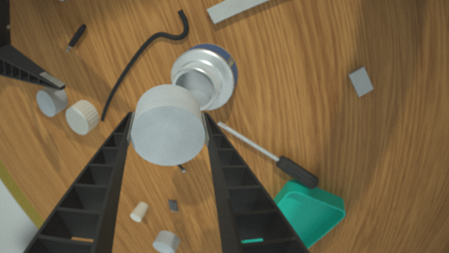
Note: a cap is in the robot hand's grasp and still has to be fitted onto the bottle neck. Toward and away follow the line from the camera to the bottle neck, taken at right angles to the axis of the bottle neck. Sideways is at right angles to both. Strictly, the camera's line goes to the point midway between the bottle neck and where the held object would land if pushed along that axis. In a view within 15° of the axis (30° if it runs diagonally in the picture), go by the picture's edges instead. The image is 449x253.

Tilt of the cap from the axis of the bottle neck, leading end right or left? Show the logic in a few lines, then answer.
Leading end at [168, 113]
20 mm back along its center line: [167, 130]
If it were straight, that would be at [155, 128]
The difference has a component of 10.9 px right
At about 1.59 px/mm, that's 10.9 / 1.59 = 6.9 mm
Its rear end leans asin(6.9 / 20) = 20° that way, so its leading end points left
=> left
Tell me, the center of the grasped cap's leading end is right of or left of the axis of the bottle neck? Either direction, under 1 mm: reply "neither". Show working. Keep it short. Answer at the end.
Leading end at [168, 113], bottle neck at [193, 90]
Gap along the axis ≈ 44.4 mm
Pushed straight on, it lands at [189, 89]
Its miss has a component of 3.5 px left
Scale that way ≈ 1.19 px/mm
Offset = 3.5 / 1.19 = 2.9 mm
=> left
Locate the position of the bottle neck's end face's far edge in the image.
[180, 104]
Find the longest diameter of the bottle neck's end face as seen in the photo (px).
46 px
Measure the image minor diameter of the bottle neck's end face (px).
39 px
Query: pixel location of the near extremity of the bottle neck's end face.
[206, 75]
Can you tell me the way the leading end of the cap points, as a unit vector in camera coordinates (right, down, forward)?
[-0.02, -0.56, 0.83]
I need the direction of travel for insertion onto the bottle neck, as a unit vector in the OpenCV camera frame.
[0.39, -0.50, 0.78]
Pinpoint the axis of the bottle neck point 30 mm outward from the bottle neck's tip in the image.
[180, 106]
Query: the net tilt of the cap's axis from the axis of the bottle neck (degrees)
24 deg
